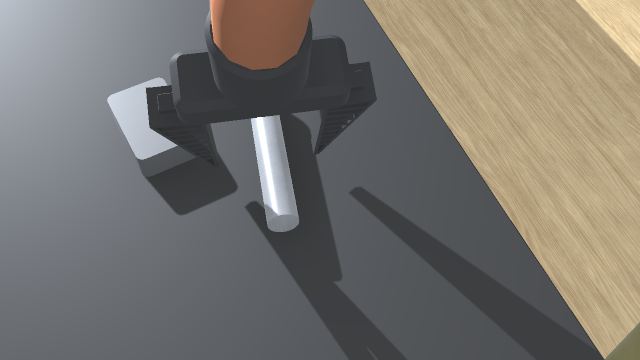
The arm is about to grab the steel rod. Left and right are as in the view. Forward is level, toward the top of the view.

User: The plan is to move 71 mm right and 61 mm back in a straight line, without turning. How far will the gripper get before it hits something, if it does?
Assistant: About 49 mm
